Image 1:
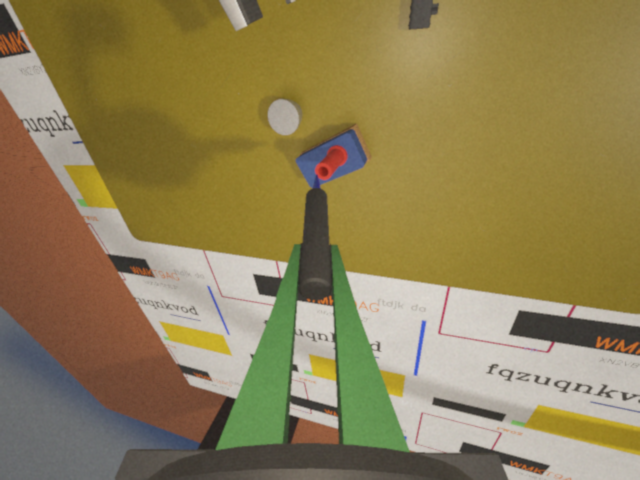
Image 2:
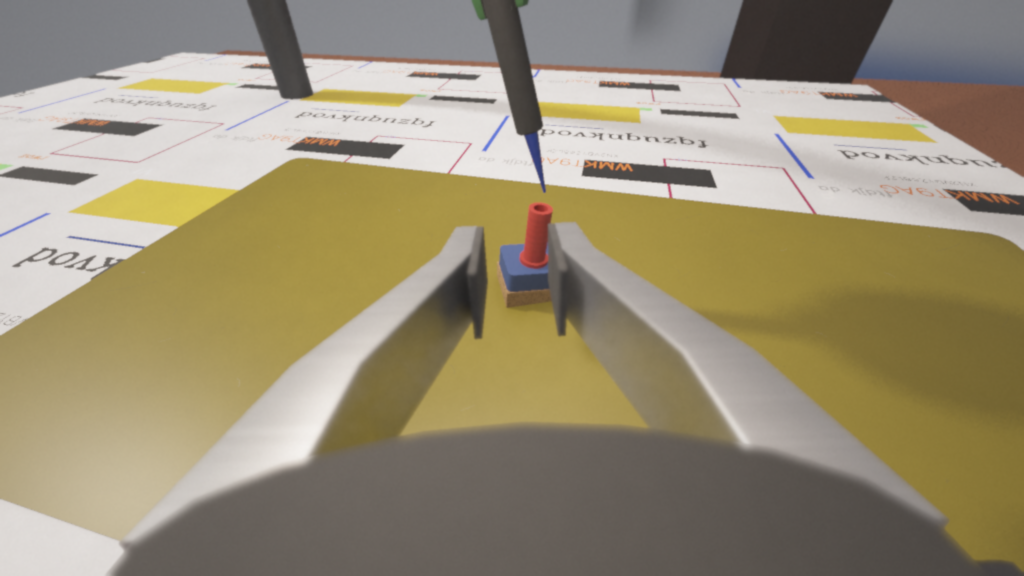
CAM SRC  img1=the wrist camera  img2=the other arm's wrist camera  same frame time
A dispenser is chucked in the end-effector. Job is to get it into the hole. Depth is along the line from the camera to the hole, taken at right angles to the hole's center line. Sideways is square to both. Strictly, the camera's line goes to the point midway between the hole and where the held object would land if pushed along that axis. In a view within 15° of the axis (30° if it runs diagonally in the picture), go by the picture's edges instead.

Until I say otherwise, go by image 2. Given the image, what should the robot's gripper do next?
Tilt the dispenser's tail end 20.3° right and 4.8° towards the camera, pivoting on its tip. Move the dispenser 0.9 mm left and 1.6 mm away from the camera. Then guide it straight in.
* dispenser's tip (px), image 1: (316, 175)
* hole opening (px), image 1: (323, 171)
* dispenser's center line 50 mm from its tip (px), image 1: (316, 212)
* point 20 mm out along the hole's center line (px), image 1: (313, 182)
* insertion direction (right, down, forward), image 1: [0.36, -0.57, 0.74]
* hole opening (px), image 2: (540, 208)
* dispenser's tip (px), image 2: (544, 192)
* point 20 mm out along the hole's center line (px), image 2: (545, 173)
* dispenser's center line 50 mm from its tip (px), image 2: (520, 91)
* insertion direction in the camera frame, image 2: [-0.08, 0.77, 0.64]
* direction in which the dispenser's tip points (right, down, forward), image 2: [0.26, 0.81, 0.52]
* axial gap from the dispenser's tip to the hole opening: 10.4 mm
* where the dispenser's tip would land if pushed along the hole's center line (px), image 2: (542, 209)
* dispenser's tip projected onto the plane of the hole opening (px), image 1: (321, 169)
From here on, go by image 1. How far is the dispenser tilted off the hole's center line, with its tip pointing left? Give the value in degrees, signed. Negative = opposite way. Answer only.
16.6
